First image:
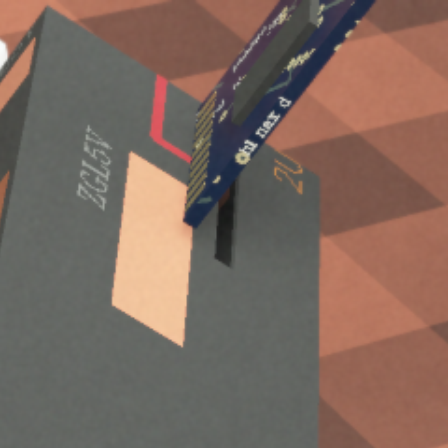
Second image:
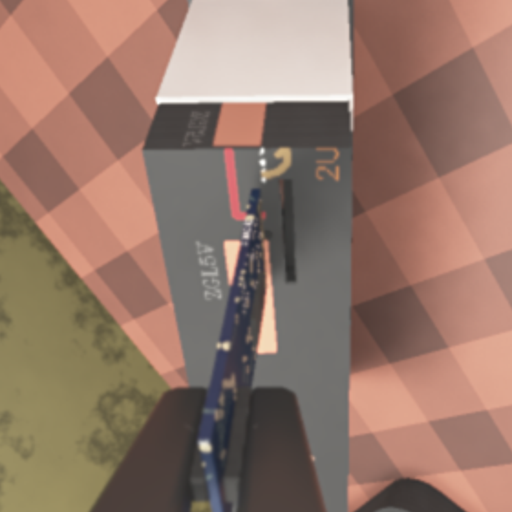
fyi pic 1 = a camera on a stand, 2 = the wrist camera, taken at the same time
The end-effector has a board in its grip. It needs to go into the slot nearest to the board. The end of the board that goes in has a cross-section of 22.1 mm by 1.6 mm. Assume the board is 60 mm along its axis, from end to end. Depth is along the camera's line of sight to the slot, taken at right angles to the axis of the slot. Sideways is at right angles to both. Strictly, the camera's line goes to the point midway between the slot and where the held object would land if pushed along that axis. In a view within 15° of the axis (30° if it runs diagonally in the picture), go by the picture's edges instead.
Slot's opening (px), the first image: (227, 204)
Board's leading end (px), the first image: (195, 168)
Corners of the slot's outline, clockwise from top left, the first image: (223, 145), (238, 154), (232, 267), (216, 257)
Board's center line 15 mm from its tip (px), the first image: (277, 62)
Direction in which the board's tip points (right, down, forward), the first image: [-0.46, 0.61, 0.65]
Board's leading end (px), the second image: (260, 240)
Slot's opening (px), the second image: (288, 234)
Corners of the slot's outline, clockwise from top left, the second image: (279, 180), (290, 180), (296, 282), (286, 282)
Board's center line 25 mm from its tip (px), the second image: (244, 326)
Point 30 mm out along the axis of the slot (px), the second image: (281, 335)
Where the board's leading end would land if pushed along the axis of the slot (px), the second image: (260, 235)
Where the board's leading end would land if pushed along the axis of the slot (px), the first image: (186, 179)

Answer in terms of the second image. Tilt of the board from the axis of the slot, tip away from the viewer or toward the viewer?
Toward
